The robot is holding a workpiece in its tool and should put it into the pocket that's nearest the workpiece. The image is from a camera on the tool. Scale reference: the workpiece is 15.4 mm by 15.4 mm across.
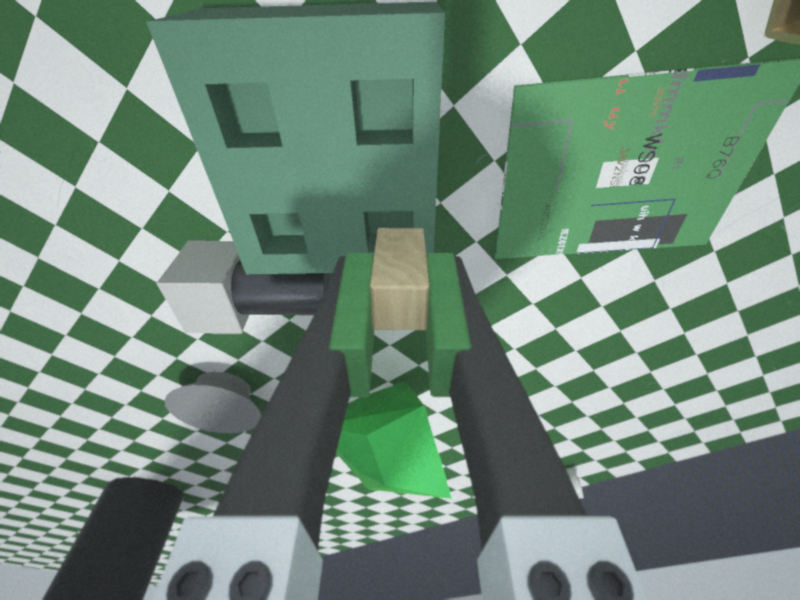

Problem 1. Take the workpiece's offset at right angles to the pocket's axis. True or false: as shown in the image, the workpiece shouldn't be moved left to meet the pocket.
False

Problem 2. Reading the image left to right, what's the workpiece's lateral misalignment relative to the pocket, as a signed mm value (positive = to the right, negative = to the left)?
+4 mm

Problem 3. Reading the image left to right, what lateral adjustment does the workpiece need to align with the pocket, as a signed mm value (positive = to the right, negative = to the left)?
-4 mm

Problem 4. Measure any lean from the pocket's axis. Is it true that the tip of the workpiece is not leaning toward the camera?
Yes

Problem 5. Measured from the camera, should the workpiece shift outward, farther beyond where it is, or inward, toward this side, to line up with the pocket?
Inward

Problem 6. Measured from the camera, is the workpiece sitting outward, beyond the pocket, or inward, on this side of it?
Outward
